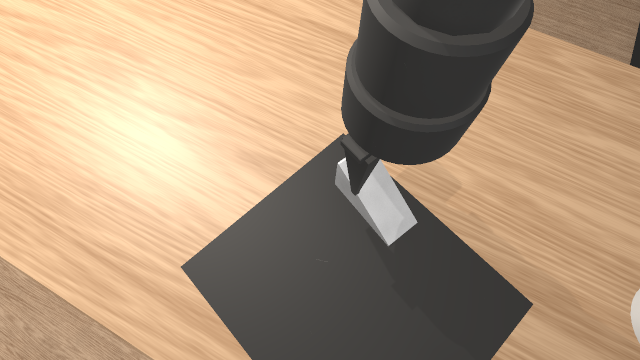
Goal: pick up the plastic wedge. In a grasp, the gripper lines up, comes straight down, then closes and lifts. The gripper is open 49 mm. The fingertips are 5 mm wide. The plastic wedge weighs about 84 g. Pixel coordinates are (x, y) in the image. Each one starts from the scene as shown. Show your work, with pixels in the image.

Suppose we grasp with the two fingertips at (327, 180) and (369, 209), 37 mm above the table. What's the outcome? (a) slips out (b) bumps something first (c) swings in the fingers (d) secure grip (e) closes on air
Way in: clear.
Between the pads: nothing. They close 7 mm to the side of it.
Answer: e

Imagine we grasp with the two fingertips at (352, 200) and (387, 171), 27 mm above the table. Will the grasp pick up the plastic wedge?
Way in: clear.
The fingers overlap it by 8 mm from their tips.
Width at the pads: 39 mm
Once gripped, the pads press on it head-on.
Weight: about 84 g
Center of mass: (369, 187), 1 mm horizontally from the middle of where it's gripped
The pads can hold that.
Answer: Yes

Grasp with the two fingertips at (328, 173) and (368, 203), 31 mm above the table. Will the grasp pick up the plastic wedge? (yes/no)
Way in: clear.
The fingers overlap it by 9 mm from their tips.
They meet a corner or a slope.
That's too steep for friction to hold.
Answer: no

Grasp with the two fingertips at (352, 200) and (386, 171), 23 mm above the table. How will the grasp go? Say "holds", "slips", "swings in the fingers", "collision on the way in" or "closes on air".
Way in: clear.
The fingers overlap it by 14 mm from their tips.
Width at the pads: 39 mm
Once gripped, the pads press on it head-on.
Weight: about 84 g
Center of mass: (369, 187), 1 mm horizontally from the middle of where it's gripped
The pads can hold that.
Answer: holds

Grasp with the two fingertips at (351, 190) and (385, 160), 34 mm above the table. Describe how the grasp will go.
Way in: clear.
The fingers overlap it by 6 mm from their tips.
Width at the pads: 39 mm
Once gripped, the pads press on it about 5° from head-on.
Weight: about 84 g
Center of mass: (369, 187), 7 mm horizontally from the middle of where it's gripped
The pads can hold that.
Answer: It's held firmly, and lifts cleanly.

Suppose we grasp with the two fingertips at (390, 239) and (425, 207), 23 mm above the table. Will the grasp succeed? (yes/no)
Way in: clear.
Between the pads: nothing. They close 16 mm short of it.
Answer: no
